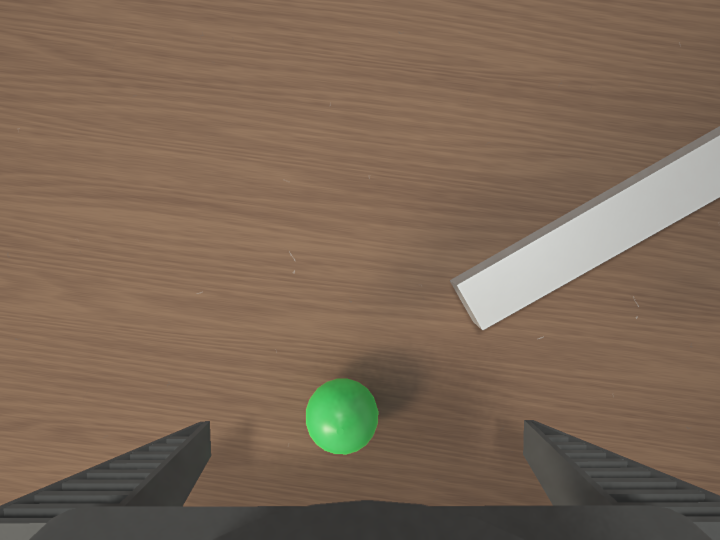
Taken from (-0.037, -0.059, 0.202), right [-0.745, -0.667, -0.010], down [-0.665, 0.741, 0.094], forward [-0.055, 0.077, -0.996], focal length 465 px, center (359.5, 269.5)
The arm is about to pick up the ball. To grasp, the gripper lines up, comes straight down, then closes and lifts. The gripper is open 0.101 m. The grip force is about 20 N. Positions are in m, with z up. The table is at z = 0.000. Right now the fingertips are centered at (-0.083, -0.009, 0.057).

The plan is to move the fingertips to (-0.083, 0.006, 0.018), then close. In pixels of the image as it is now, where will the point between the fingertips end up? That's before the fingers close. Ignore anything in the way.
(342, 420)

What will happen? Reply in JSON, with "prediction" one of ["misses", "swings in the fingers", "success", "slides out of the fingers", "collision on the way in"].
{"prediction": "success"}

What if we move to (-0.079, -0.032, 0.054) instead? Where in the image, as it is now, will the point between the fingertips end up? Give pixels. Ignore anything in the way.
(403, 373)

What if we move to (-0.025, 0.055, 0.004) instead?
(171, 401)
